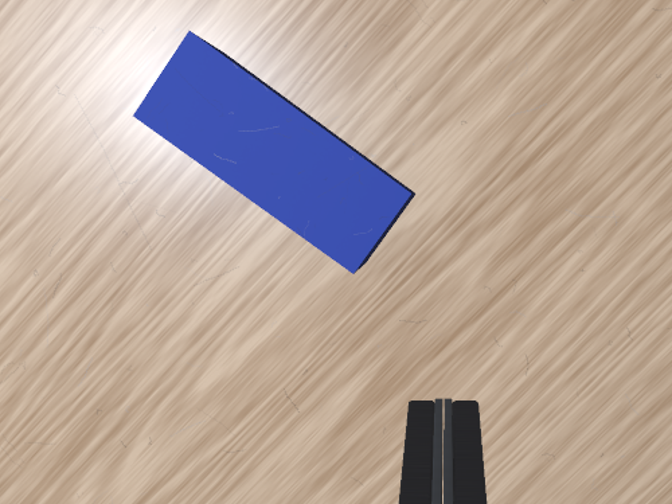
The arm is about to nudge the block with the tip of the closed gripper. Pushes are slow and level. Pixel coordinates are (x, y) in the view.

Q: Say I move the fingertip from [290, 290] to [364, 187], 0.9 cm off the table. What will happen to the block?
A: It slides, and turns counterclockwise by about 35° (seen from above).
